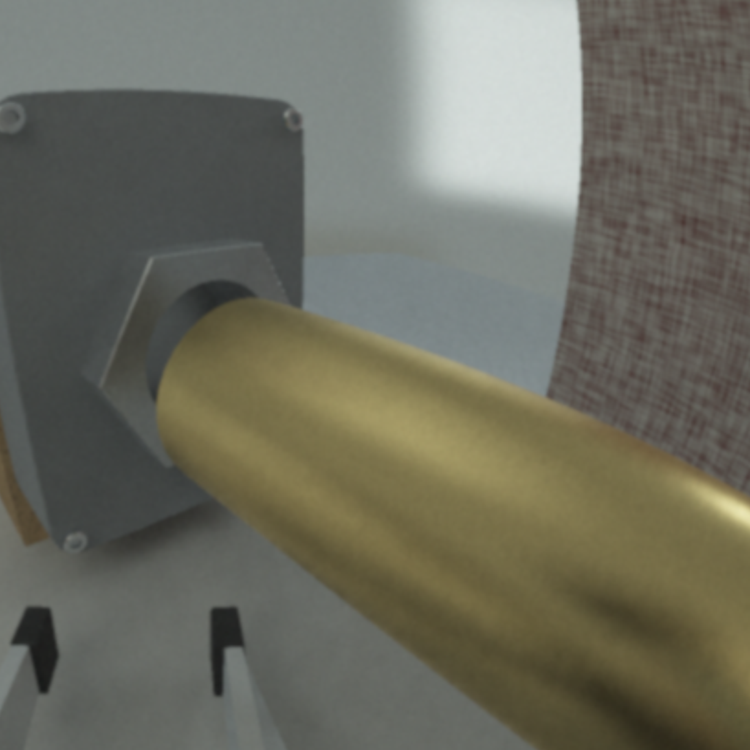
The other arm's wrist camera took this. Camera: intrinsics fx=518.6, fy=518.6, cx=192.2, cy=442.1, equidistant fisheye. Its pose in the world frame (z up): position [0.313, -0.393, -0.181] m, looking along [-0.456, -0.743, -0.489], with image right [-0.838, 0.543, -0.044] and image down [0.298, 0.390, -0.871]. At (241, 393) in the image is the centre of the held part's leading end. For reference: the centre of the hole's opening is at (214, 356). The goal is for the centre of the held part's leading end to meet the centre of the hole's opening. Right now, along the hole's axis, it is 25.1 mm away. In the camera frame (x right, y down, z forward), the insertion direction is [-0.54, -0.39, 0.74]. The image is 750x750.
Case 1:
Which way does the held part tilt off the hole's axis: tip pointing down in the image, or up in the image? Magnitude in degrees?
0°
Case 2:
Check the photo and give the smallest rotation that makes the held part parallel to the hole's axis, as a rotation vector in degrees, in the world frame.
[0, 0, 0]
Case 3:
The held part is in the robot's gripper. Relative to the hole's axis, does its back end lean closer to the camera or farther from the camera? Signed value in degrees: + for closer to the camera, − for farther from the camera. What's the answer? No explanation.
0
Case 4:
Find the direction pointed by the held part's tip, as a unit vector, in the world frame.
[0.00, -1.00, 0.00]
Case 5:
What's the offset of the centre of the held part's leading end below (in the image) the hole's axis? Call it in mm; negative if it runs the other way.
4.5
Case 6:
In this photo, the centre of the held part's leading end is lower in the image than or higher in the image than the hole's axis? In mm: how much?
Lower, 4.5 mm
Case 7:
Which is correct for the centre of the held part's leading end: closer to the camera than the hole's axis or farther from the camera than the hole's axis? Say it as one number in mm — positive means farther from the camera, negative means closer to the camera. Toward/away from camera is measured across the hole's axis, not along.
-10.8
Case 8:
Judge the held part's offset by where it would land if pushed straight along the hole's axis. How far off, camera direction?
10.8 mm too close to the camera.
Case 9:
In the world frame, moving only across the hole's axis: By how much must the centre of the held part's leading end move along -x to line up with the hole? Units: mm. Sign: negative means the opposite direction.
11.4
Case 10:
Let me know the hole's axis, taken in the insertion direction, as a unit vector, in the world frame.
[0.00, -1.00, 0.00]
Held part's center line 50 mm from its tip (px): (480, 526)
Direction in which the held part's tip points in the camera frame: [-0.54, -0.39, 0.74]
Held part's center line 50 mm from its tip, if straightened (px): (480, 526)
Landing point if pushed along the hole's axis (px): (171, 357)
